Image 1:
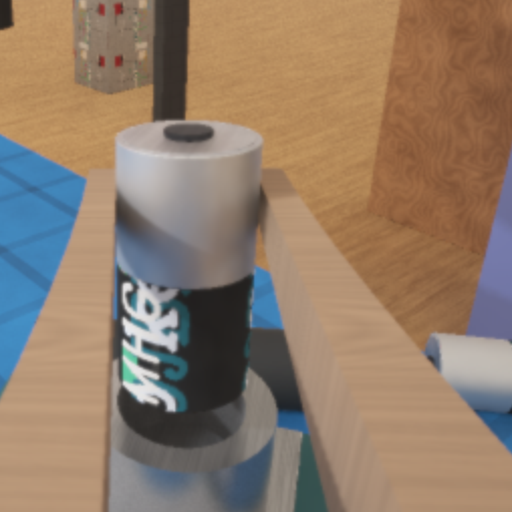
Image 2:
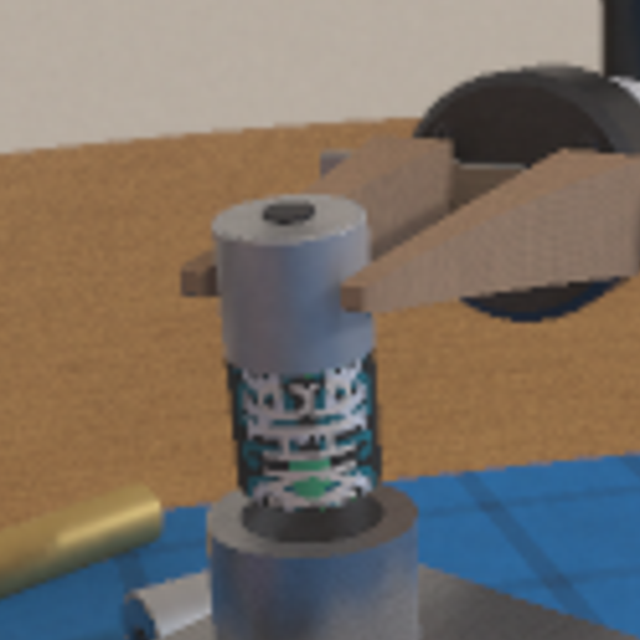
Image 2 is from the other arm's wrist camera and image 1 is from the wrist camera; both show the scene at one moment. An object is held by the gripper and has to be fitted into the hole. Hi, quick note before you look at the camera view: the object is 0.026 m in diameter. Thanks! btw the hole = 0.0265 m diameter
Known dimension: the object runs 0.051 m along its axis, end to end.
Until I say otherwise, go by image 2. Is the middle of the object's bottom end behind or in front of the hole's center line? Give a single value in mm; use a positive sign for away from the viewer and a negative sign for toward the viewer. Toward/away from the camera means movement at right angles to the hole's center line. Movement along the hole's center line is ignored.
0.1
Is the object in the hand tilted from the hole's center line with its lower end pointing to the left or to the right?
Right
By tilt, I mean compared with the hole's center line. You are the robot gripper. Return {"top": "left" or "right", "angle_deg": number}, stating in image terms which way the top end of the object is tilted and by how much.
{"top": "left", "angle_deg": 2}
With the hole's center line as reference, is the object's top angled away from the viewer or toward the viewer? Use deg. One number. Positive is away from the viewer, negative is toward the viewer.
-5
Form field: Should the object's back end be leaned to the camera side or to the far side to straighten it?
The back end should be leaned 5° to the far side.
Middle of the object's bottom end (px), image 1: (182, 374)
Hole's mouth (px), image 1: (180, 401)
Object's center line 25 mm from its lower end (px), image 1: (184, 262)
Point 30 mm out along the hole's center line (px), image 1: (185, 277)
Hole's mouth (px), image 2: (311, 514)
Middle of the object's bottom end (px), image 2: (310, 477)
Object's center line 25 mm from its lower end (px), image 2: (299, 351)
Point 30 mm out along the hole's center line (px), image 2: (305, 358)
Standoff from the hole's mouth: 7.1 mm
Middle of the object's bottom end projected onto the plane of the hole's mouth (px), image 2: (311, 513)
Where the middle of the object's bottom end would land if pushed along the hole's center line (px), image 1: (180, 401)
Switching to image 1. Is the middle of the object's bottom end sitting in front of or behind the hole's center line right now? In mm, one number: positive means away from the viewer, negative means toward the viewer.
-0.1
